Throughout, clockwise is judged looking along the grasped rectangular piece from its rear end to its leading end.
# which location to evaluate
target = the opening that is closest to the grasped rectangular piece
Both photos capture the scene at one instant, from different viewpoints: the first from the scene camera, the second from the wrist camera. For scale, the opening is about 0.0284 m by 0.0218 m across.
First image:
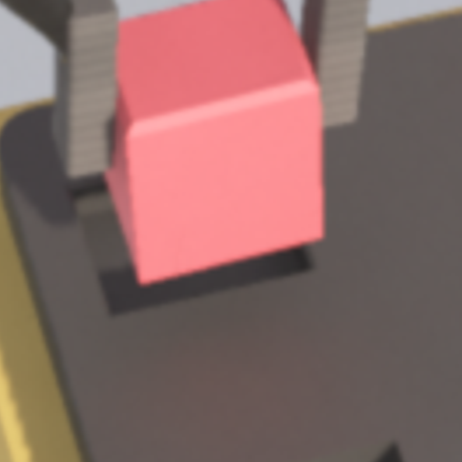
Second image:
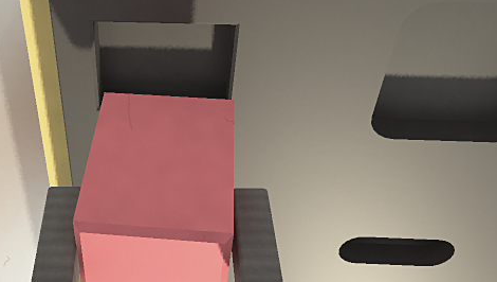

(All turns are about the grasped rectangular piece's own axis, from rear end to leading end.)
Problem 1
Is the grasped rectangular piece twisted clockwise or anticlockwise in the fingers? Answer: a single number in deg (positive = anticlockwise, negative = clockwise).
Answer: 0

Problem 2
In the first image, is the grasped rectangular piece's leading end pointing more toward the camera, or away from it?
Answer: away
